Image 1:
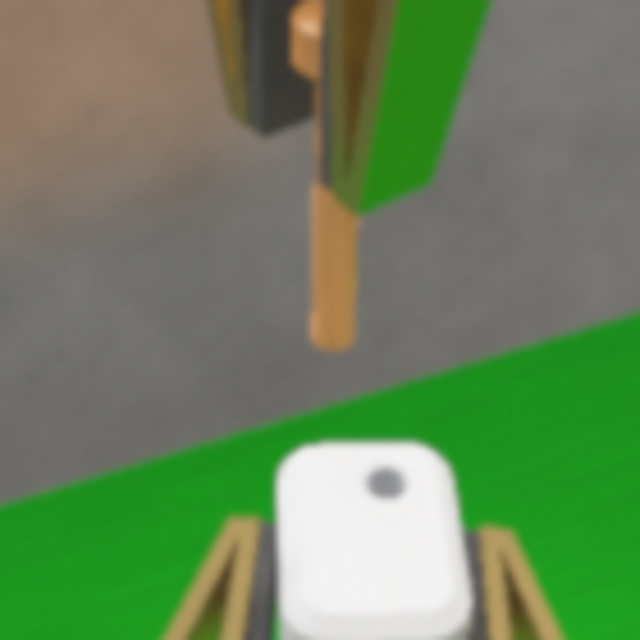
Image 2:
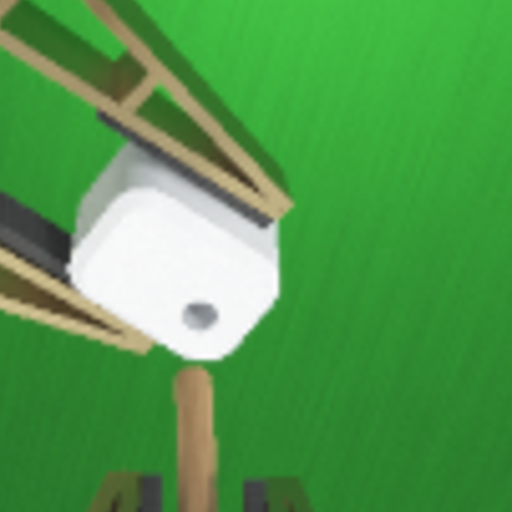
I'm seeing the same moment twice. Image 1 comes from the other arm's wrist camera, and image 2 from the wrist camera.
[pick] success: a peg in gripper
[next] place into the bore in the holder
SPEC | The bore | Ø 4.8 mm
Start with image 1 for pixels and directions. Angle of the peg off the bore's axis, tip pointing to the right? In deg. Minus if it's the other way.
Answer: 0
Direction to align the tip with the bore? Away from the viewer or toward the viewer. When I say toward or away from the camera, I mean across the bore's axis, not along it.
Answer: away
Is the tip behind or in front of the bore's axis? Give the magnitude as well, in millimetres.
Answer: in front, 6 mm
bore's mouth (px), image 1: x=387, y=481
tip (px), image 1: x=332, y=336
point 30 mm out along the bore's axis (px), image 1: x=399, y=259
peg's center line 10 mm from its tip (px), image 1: x=335, y=249
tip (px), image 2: x=193, y=381
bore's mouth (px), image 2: x=199, y=317
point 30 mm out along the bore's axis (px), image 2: x=195, y=471
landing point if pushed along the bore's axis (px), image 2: x=197, y=262
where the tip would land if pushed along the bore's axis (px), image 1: x=327, y=520
